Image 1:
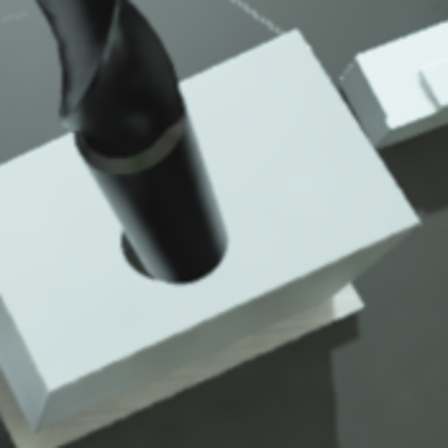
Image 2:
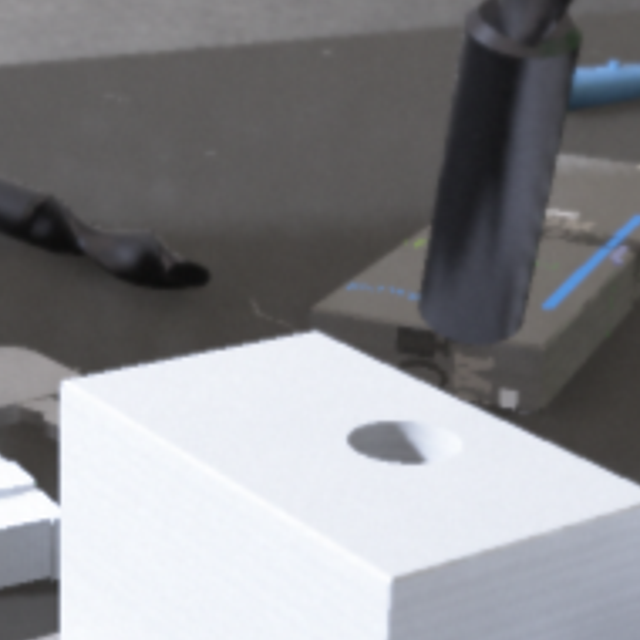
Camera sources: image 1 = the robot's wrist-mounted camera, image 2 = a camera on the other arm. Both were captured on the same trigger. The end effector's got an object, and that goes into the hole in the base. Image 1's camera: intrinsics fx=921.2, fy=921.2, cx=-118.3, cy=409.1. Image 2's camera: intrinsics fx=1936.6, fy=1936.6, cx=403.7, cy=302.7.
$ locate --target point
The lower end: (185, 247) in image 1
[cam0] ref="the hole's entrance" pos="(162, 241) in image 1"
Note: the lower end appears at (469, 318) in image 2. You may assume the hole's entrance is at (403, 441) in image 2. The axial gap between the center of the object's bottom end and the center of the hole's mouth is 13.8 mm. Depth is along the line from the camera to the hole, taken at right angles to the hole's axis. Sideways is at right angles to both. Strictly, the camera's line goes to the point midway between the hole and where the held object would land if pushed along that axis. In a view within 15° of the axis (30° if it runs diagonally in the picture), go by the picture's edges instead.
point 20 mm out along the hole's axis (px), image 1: (193, 183)
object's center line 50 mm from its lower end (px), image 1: (93, 44)
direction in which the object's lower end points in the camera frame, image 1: [0.45, 0.20, 0.87]
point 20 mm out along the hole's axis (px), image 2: (414, 263)
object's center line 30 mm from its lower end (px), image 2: (514, 78)
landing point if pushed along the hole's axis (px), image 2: (460, 439)
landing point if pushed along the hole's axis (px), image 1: (164, 282)
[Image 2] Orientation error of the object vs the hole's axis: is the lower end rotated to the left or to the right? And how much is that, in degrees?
left, 5 degrees
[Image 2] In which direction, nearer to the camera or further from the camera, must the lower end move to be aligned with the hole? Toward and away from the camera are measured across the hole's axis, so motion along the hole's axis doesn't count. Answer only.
nearer
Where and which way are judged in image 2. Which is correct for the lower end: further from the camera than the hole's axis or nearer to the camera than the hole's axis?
further
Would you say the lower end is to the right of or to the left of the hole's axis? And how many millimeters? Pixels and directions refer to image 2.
right, 6 mm
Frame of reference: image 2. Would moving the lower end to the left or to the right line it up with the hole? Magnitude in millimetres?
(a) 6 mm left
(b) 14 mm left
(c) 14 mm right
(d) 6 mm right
a
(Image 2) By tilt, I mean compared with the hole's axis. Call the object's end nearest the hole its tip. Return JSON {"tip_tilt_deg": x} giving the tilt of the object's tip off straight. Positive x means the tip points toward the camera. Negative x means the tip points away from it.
{"tip_tilt_deg": -20}
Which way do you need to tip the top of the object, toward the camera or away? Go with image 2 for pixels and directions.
away
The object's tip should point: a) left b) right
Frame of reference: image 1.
a
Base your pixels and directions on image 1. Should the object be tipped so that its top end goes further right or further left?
right
